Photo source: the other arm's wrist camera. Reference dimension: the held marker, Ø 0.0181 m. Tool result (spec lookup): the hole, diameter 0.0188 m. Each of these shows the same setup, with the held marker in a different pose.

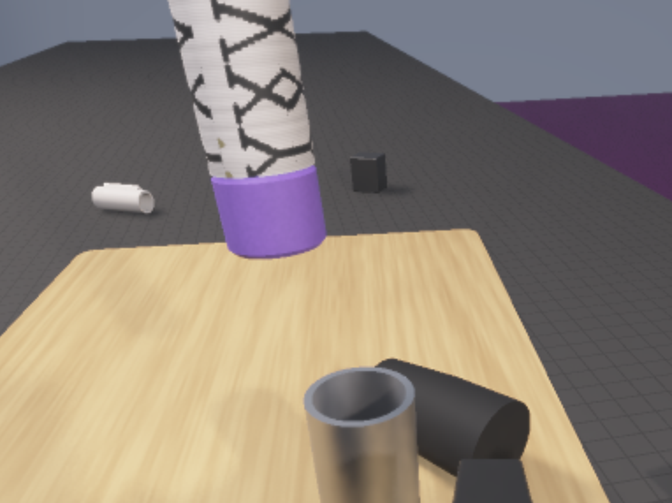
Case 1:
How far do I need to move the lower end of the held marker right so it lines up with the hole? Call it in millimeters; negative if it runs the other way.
11.3

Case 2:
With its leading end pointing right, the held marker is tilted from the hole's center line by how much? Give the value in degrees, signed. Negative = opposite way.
2

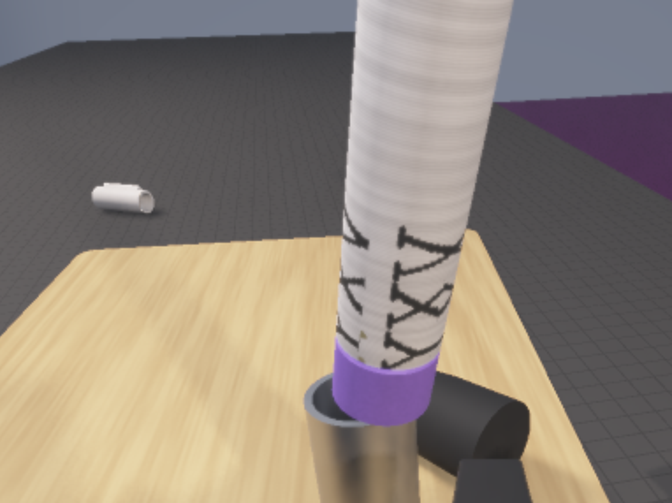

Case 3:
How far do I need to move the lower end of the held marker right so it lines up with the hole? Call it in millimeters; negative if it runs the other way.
-4.1

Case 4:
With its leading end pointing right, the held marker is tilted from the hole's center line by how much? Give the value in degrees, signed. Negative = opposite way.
-9

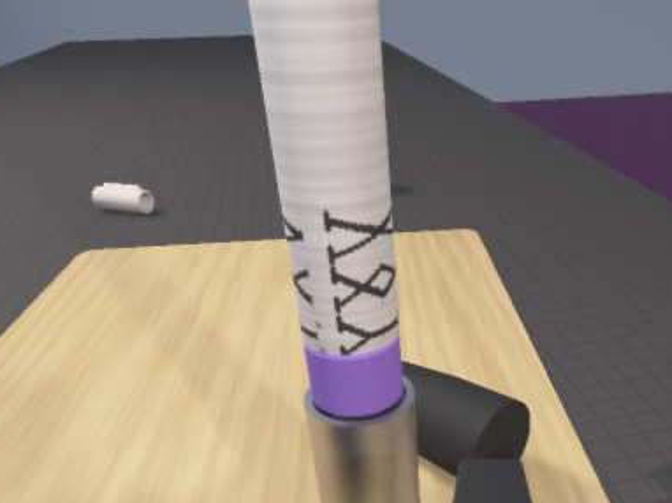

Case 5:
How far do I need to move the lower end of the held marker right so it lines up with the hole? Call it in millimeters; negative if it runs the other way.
0.2

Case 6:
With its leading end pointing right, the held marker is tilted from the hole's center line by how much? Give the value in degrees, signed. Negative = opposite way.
0

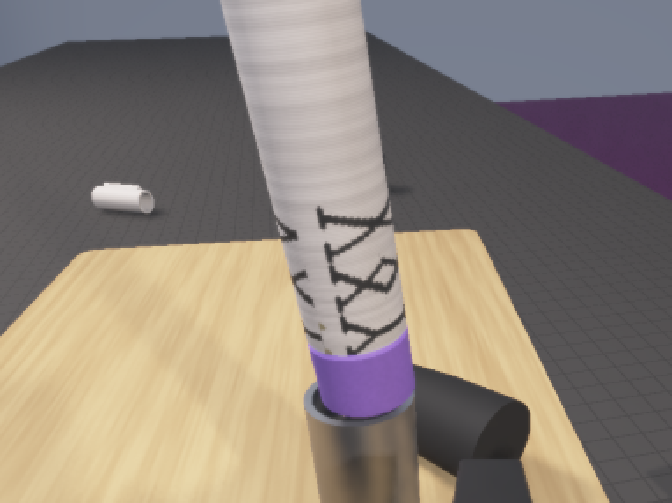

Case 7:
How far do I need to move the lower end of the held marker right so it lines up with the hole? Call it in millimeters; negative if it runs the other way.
-2.0

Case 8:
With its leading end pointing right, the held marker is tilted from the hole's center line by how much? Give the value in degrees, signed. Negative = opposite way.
5

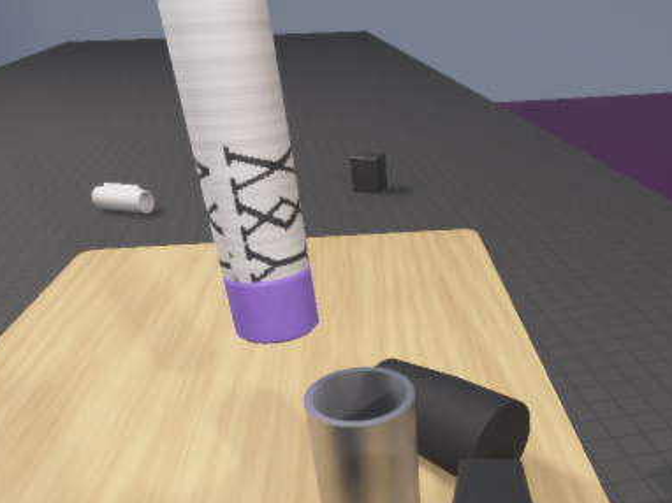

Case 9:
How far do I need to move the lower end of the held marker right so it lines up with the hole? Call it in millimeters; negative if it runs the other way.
14.5

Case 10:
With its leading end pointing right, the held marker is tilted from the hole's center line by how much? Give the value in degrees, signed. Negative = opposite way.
1

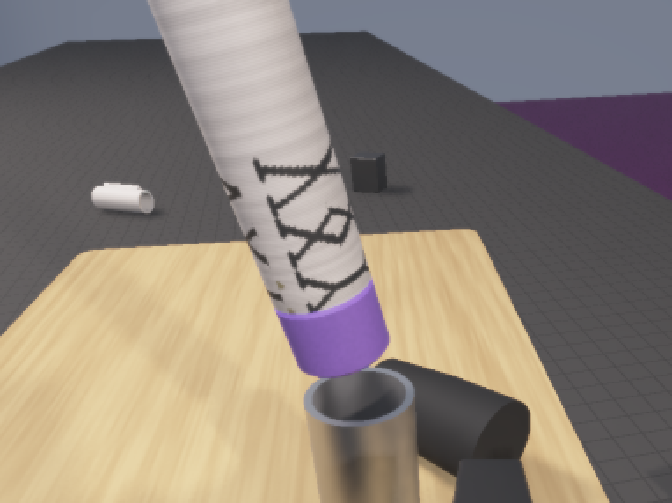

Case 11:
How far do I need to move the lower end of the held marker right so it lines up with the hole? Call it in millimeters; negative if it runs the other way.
1.8

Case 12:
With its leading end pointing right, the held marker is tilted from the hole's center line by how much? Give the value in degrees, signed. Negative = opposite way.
11

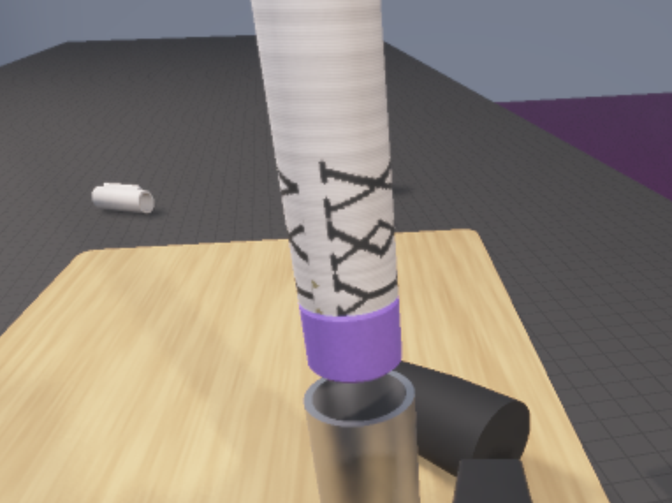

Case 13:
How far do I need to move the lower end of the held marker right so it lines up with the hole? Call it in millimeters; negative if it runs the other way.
0.0

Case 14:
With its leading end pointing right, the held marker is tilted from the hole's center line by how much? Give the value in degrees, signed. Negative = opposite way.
0

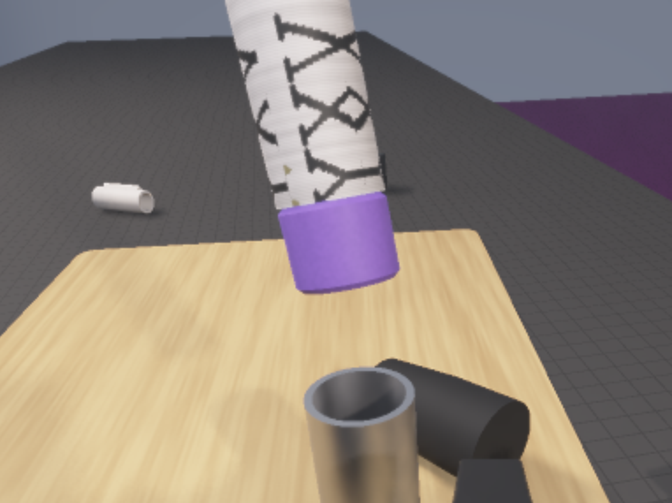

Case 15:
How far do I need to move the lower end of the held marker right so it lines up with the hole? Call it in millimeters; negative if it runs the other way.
-0.4

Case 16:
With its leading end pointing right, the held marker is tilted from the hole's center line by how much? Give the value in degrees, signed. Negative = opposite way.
6
